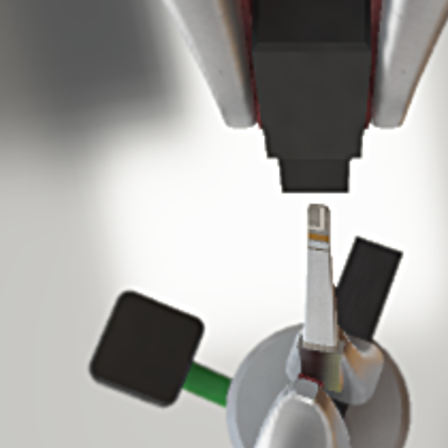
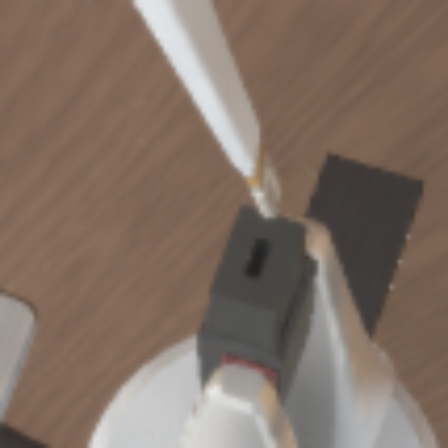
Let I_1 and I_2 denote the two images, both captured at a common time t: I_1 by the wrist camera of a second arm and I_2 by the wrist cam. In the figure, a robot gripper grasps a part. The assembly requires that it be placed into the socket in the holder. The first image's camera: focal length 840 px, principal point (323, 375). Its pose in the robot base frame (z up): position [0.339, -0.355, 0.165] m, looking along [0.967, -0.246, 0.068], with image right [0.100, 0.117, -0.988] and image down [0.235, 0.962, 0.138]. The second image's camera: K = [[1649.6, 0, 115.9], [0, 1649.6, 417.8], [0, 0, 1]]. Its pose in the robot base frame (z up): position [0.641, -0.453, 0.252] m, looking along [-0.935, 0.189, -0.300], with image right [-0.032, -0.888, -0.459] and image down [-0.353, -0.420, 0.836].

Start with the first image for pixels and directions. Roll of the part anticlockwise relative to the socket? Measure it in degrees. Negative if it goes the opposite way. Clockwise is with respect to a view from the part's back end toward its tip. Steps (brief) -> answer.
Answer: Across its tip, its midline runs from (310, 203) to (326, 206)
Matched to the socket, that would run from (309, 204) to (326, 204)
So it's rolled about 11° anticlockwise
So: 11

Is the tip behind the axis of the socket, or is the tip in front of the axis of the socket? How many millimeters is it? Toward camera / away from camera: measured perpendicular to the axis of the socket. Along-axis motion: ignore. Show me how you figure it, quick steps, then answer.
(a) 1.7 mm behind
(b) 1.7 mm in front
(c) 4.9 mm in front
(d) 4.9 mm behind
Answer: The first image: tip at (318, 204), socket at (315, 172)
The second image: tip at (275, 204), socket at (258, 257)
Let g be the gap along the axis, d the offset away from the first image's camera, and s the offset to the right in the first image
s ≈ 0.5 mm
In the first image it looks 6.0 mm out along the axis: 0.47 g - 0.88 d = 6.0
In the second image it looks 1.8 mm across the axis (right is positive): 0.94 d + 0.33 s = 1.8
Solving: g = 16.0 mm, d = 1.7 mm
So: a

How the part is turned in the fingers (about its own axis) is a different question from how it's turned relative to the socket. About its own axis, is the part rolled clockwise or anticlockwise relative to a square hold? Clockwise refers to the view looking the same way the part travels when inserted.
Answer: Clockwise

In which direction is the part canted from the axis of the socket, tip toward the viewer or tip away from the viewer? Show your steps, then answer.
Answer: Tip at (318, 204)
50 mm back along its center line: (320, 341)
If it were straight, that would be at (319, 294)
The difference has a component of 49.2 px toward the viewer
At about 3.89 px/mm, that's 49.2 / 3.89 = 12.6 mm
Its back end leans asin(12.6 / 50) = 15° that way, so its tip points away from the viewer
So: Away
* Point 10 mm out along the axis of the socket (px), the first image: (315, 198)
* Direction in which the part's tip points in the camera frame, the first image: [-0.01, -0.48, -0.88]
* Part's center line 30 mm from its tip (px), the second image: (201, 52)
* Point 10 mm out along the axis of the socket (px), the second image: (258, 225)
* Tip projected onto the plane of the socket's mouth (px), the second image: (273, 258)
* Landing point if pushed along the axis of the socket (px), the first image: (317, 163)

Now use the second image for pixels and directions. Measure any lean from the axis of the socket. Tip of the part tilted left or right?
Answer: Right

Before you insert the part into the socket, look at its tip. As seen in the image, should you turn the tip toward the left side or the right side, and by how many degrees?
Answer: The left side, 14 degrees
